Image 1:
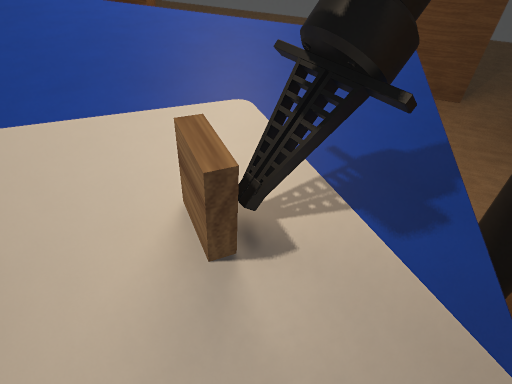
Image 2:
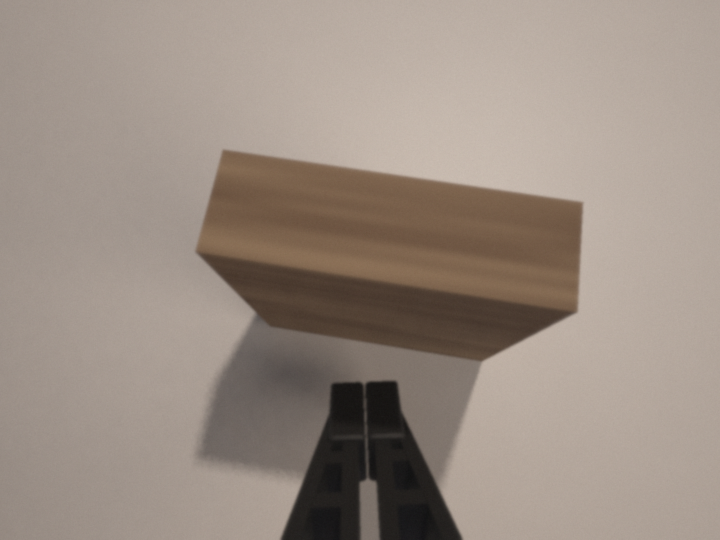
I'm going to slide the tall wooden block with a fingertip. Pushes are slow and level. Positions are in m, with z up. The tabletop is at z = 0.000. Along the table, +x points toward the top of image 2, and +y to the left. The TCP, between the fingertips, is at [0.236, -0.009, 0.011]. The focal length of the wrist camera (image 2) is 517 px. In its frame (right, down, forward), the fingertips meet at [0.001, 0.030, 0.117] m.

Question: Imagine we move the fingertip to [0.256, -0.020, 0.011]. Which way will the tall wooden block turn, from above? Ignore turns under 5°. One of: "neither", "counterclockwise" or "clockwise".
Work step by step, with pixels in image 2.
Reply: The push goes from [364, 402] to [410, 314].
In image 2, it goes mostly up.
The center of mass is at [384, 281]. Projected to the push's height, it's at [381, 302].
The push's line passes right of the center of mass.
Pushing up, right of the center of mass, turns it counterclockwise.
Answer: counterclockwise
